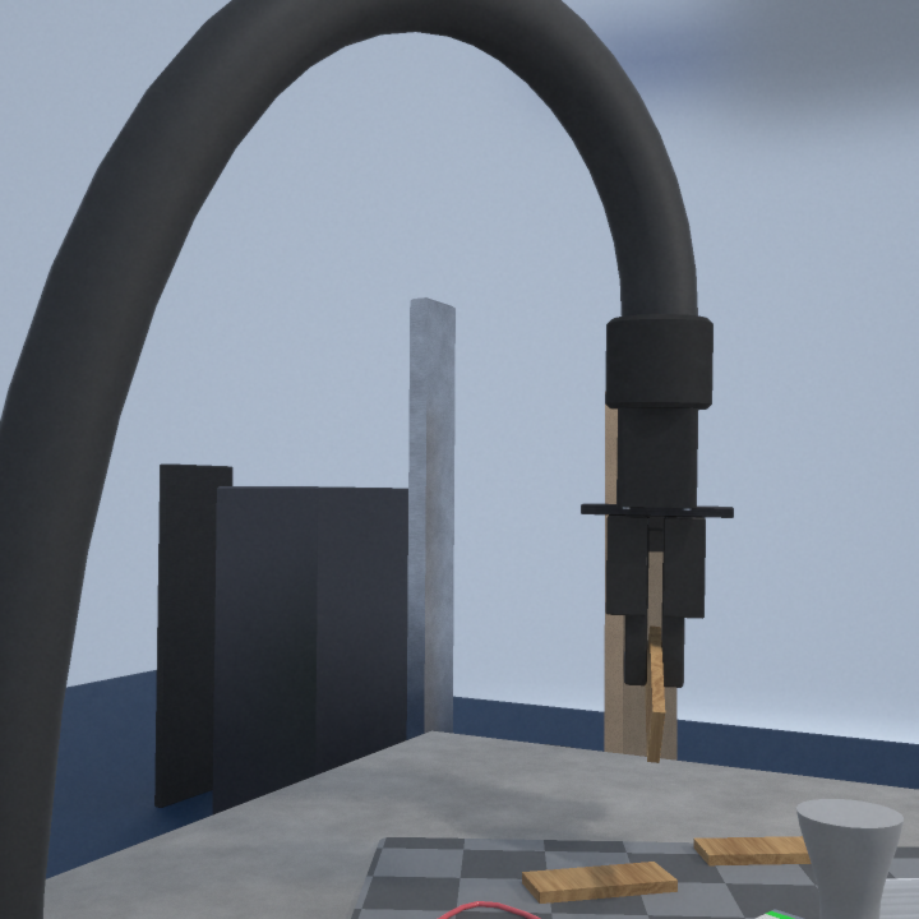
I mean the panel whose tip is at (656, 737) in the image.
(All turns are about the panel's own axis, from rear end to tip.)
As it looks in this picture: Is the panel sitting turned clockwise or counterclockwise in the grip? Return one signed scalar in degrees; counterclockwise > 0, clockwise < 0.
-5
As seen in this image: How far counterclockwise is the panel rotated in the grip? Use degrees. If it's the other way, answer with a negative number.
-5
